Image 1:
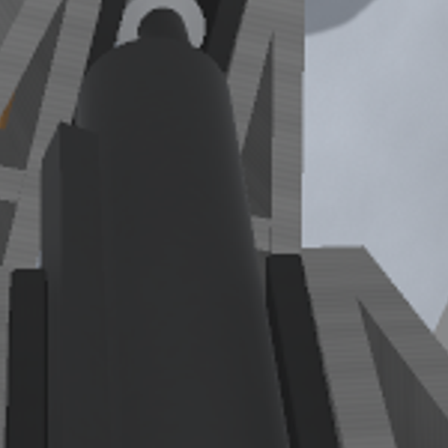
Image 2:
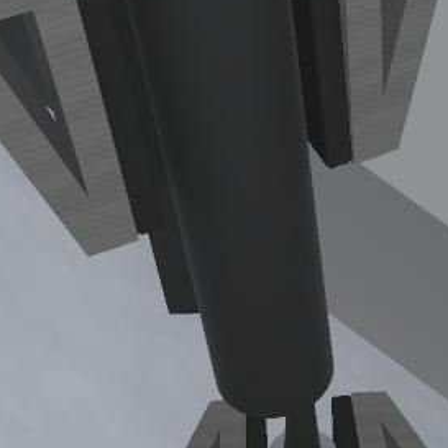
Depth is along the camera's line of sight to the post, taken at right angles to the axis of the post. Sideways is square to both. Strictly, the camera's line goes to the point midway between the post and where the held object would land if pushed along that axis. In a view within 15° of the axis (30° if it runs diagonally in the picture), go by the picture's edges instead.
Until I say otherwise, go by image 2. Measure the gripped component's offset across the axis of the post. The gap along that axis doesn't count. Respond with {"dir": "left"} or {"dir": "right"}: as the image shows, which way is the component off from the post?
{"dir": "left"}

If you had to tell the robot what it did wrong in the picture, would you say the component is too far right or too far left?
I'd say it's too far left.

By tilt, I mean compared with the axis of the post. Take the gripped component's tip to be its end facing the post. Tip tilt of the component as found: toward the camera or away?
As found, the tip is tilted 9° away from the camera.

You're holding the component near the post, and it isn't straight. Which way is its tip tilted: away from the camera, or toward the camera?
away

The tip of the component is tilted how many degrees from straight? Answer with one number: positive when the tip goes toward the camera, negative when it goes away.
-9°

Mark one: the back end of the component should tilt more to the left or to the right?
right

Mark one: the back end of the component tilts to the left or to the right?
left

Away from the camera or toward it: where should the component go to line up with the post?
Away from it
